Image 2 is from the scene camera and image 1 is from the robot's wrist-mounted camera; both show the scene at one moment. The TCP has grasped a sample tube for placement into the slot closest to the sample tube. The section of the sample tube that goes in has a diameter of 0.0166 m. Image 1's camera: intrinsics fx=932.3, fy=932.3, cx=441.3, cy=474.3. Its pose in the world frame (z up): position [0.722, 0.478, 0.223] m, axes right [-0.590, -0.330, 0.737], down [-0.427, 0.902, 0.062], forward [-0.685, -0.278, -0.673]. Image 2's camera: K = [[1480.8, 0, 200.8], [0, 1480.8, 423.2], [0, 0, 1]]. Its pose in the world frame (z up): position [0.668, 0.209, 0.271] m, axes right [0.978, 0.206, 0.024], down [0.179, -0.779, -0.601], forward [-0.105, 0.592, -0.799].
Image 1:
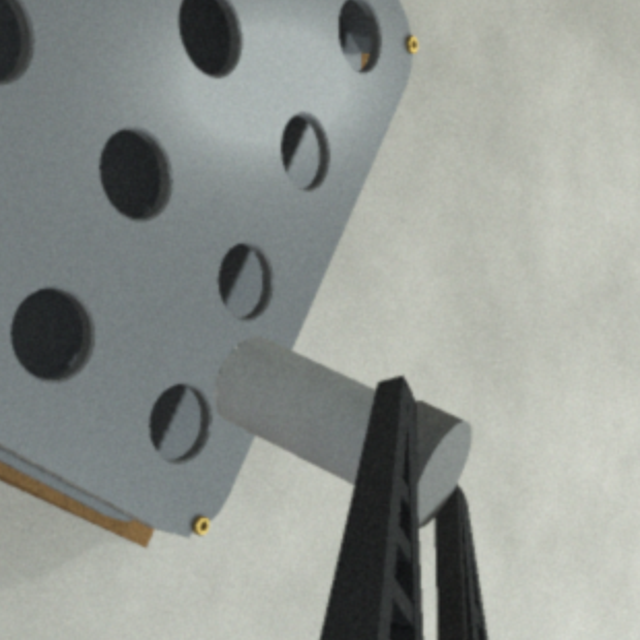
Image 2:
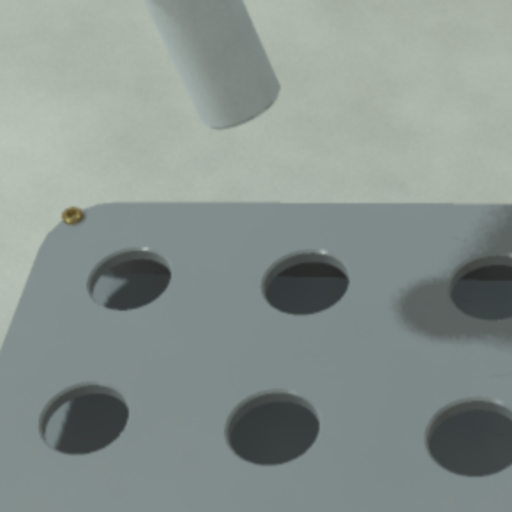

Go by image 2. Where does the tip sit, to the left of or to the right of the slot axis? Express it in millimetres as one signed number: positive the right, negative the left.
-5.7
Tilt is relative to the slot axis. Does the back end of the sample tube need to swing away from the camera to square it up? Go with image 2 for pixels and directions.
No
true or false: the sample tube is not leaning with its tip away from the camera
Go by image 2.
true
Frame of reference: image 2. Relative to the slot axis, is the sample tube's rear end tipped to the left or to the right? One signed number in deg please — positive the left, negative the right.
12
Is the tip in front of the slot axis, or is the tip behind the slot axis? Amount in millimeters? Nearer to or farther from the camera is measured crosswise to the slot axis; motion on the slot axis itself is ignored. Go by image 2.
behind, 2.8 mm
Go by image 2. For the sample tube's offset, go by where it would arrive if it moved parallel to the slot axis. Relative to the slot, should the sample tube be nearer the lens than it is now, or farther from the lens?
Nearer
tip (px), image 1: [241, 376]
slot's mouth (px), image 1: [54, 334]
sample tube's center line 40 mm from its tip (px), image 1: [428, 468]
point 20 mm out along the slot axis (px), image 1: [120, 342]
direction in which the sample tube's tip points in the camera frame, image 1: [-0.86, -0.42, 0.30]
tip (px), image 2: [242, 107]
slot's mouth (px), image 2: [306, 281]
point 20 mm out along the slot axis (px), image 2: [293, 213]
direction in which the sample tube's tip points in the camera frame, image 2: [0.41, 0.74, 0.53]
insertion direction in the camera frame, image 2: [0.19, 0.63, 0.76]
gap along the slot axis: 46.8 mm
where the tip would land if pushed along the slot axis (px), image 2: [278, 277]
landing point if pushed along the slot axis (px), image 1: [75, 354]
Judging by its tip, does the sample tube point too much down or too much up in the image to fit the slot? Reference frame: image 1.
up
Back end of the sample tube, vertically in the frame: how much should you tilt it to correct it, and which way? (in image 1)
16°, up
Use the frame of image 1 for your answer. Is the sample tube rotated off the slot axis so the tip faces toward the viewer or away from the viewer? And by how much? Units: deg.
toward, 11°
